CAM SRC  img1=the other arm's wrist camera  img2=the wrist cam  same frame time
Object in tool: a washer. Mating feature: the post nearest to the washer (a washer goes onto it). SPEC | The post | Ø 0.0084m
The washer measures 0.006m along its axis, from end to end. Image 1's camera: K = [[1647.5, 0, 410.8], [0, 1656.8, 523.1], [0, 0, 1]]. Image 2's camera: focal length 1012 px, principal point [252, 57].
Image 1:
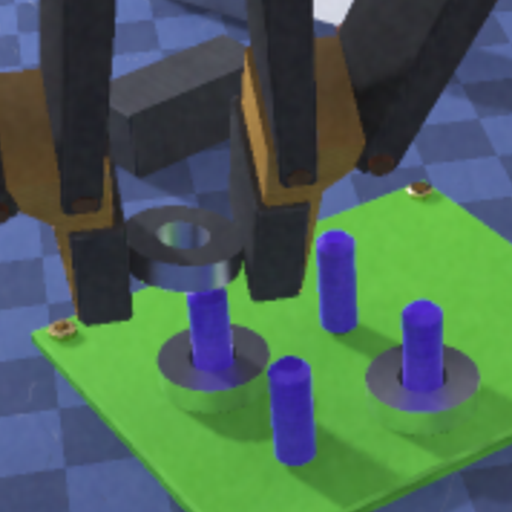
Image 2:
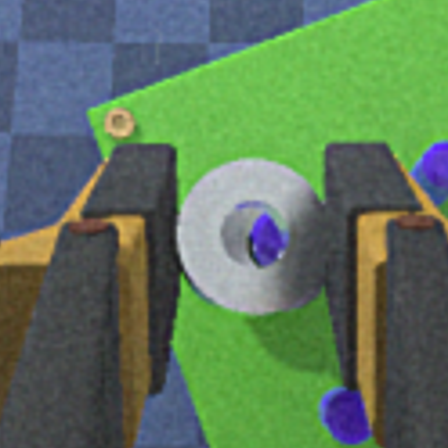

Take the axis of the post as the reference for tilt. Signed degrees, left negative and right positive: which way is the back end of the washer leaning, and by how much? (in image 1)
+9°
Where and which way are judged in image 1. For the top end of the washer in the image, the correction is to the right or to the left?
left
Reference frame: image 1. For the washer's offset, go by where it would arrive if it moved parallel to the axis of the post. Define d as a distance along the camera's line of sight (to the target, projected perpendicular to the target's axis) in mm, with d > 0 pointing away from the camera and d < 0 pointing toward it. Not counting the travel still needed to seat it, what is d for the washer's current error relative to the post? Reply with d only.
-2.5
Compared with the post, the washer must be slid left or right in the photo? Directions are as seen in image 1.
Right
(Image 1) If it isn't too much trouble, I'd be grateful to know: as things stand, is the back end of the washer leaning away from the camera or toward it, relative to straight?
Away
